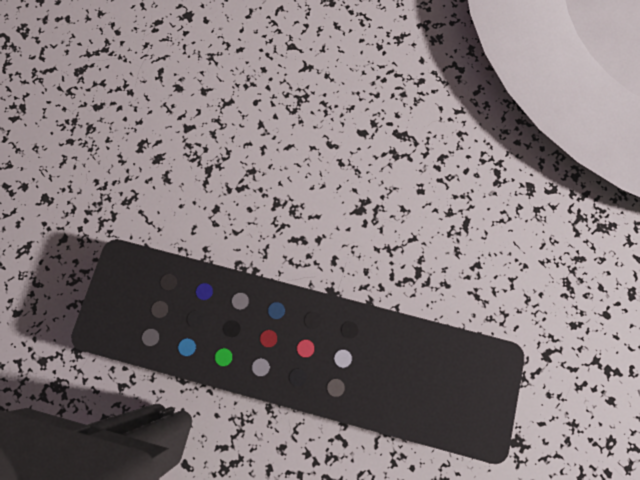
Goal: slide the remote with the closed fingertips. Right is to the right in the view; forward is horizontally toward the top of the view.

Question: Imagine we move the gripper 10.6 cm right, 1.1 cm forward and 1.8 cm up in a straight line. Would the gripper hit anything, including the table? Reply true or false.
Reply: true
